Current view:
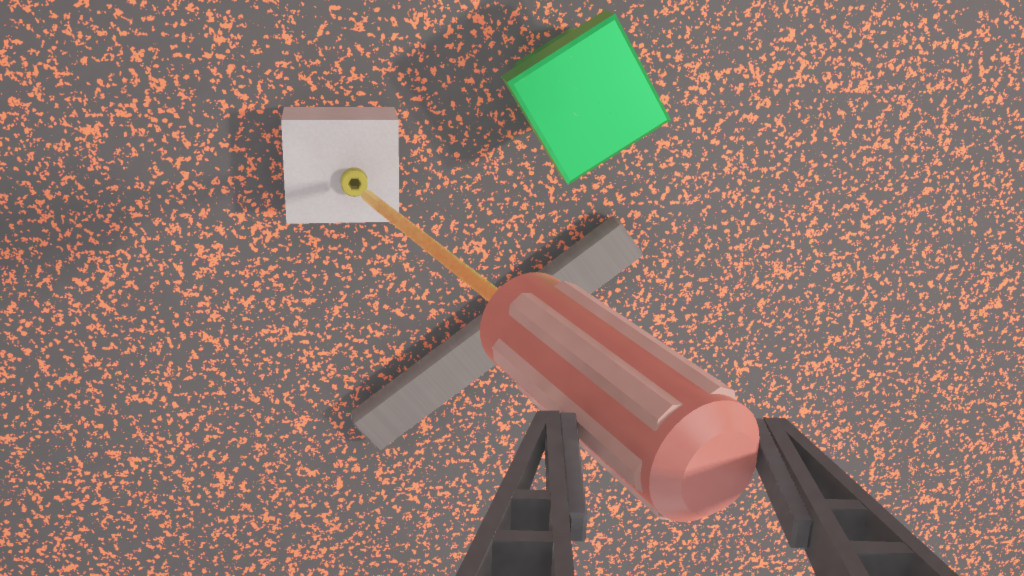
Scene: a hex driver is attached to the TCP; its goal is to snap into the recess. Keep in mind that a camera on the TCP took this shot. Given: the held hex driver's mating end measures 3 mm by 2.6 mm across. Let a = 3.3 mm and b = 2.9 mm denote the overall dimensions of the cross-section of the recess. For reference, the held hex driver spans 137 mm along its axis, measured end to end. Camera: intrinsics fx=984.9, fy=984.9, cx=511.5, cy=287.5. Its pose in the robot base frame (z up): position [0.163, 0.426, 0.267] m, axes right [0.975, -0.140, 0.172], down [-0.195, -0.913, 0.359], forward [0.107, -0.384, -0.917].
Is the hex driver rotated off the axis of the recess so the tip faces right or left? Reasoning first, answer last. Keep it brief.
Tip at (366, 195)
50 mm back along its center line: (450, 261)
If it were straight, that would be at (375, 263)
The difference has a component of 75.2 px right
At about 4.94 px/mm, that's 75.2 / 4.94 = 15.2 mm
Its tail end leans asin(15.2 / 50) = 18° that way, so its tip points left
=> left
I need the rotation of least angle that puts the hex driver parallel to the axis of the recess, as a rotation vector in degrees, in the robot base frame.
[-4, -17, 0]
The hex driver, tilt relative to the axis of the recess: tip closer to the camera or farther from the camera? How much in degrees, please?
3° closer
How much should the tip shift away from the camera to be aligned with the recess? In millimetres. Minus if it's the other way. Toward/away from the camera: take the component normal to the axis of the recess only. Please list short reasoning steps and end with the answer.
Tip at (366, 195), recess at (354, 184)
Gap along the axis ≈ 8.5 mm
Pushed straight in, it lands at (365, 186)
Its miss has a component of 2.8 px farther from the camera
Scale that way ≈ 3.81 px/mm
Offset = 2.8 / 3.81 = 0.7 mm
=> -0.7
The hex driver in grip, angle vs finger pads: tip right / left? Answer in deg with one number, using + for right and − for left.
-28
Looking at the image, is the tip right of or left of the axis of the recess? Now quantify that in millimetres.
2.6 mm right
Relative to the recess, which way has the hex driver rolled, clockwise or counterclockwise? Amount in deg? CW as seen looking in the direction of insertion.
0°
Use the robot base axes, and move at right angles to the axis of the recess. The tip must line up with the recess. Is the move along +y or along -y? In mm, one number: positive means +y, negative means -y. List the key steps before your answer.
Move right ≈ -2.6 mm, along [1.00, -0.09, 0.00]
Move farther from the camera ≈ -0.7 mm, along [-0.09, -1.00, 0.00]
y: -2.6 × -0.09 + -0.7 × -1.0 = 0.9 mm
=> 0.9
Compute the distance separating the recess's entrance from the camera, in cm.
25.5 cm
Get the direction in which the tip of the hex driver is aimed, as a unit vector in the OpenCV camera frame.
[-0.47, -0.35, 0.81]
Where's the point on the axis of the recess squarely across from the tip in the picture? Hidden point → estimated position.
(355, 193)
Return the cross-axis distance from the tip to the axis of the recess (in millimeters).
2.7
